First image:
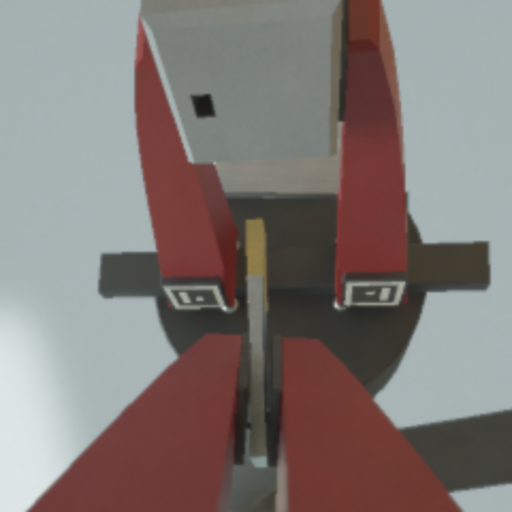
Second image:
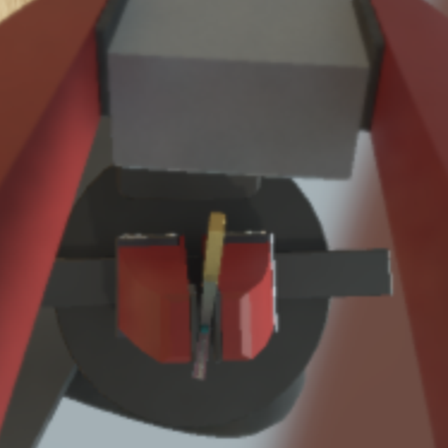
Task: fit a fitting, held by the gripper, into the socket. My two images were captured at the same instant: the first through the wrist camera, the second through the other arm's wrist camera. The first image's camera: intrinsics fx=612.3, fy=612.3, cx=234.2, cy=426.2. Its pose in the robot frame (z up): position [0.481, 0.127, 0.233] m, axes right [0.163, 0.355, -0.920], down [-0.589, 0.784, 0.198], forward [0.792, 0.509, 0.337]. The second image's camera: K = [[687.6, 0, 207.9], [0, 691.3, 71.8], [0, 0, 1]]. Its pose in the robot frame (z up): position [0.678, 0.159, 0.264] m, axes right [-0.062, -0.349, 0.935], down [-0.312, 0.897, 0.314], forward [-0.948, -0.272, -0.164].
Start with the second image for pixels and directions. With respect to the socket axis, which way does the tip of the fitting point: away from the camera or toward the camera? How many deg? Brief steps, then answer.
Tip at (217, 222)
30 mm back along its center line: (202, 344)
If it were straight, that would be at (211, 350)
The difference has a component of 4.7 px away from the camera
At about 4.77 px/mm, that's 4.7 / 4.77 = 1.0 mm
Its back end leans asin(1.0 / 30) = 2° that way, so its tip points toward the camera
Answer: Toward, 2°
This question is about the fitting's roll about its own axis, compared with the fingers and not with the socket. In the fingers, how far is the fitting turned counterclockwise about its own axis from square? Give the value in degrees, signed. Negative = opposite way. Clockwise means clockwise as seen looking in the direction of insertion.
7
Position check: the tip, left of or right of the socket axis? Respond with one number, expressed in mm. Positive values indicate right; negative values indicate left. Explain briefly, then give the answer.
Tip at (217, 222), socket at (292, 111)
Gap along the axis ≈ 23.2 mm
Pushed straight in, it lands at (222, 95)
Its miss has a component of 70.8 px left
Scale that way ≈ 7.34 px/mm
Offset = 70.8 / 7.34 = 9.6 mm
Answer: -9.6
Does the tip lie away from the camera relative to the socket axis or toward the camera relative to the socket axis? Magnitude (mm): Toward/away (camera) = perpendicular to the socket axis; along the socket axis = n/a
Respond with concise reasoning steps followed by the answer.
Tip at (217, 222), socket at (292, 111)
Gap along the axis ≈ 23.2 mm
Pushed straight in, it lands at (222, 95)
Its miss has a component of 10.2 px away from the camera
Scale that way ≈ 3.95 px/mm
Offset = 10.2 / 3.95 = 2.6 mm
Answer: Away, 2.6 mm
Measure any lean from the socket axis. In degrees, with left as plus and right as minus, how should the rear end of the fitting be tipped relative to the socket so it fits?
-3°
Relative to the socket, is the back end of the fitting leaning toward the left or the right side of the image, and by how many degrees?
Toward the left side, 3 degrees
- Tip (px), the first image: (256, 227)
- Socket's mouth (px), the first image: (203, 106)
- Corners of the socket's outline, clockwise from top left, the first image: (191, 96), (210, 95), (215, 116), (197, 117)
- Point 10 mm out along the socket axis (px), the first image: (200, 162)
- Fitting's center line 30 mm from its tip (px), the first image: (260, 427)
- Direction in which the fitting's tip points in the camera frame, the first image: [-0.01, -0.97, 0.25]
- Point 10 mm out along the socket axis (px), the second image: (286, 170)
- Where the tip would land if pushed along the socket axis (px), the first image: (261, 88)
